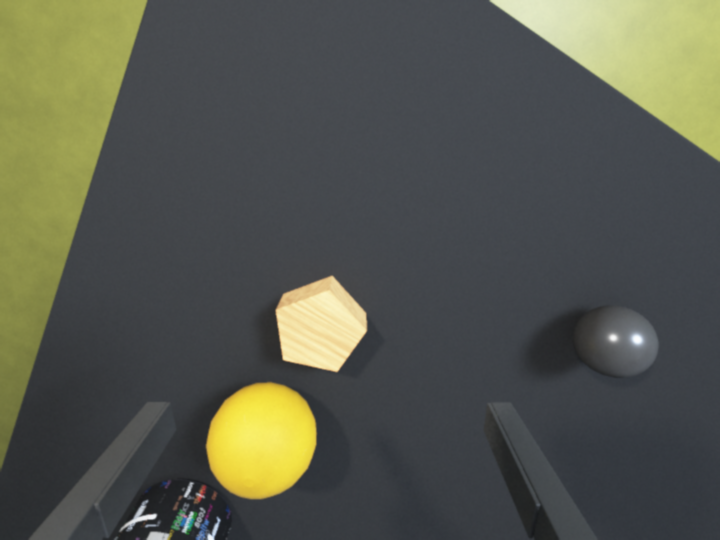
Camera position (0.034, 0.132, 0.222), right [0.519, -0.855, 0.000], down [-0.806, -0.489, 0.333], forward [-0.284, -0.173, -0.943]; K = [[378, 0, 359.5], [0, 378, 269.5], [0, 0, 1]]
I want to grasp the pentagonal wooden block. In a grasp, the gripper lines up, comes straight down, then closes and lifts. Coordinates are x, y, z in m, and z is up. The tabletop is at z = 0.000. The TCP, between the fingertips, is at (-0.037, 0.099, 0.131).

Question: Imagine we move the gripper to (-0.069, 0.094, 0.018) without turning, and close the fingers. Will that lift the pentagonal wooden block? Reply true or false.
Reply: true

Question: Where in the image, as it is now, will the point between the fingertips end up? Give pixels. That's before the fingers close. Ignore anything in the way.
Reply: (323, 325)

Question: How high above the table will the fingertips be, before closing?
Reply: 0.018 m
